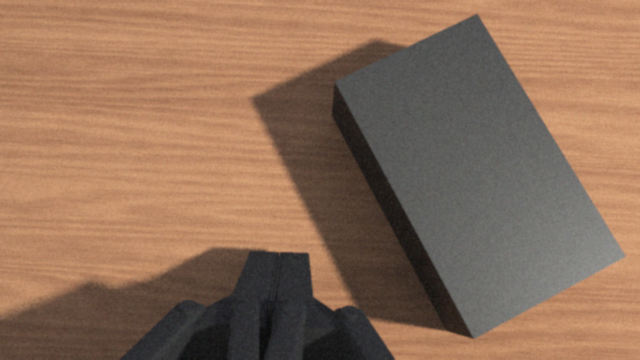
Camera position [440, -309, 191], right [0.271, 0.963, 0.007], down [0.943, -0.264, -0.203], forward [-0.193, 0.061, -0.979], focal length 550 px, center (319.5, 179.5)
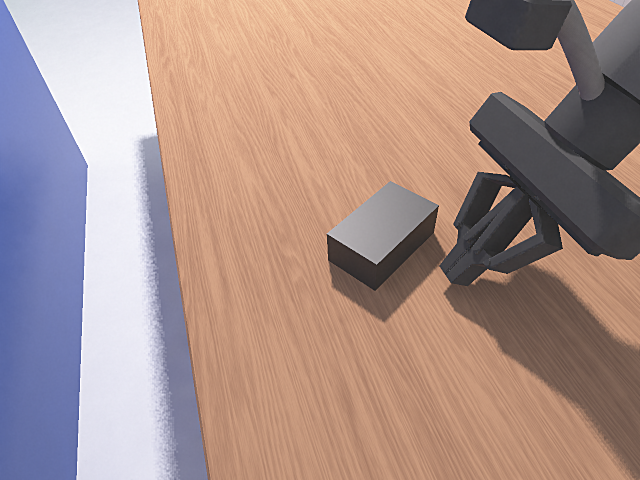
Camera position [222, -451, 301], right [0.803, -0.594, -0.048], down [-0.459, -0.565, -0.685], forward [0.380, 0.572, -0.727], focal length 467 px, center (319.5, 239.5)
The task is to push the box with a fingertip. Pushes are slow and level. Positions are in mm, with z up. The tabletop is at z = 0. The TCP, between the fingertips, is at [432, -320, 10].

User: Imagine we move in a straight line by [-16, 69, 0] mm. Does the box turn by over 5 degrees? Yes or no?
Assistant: No
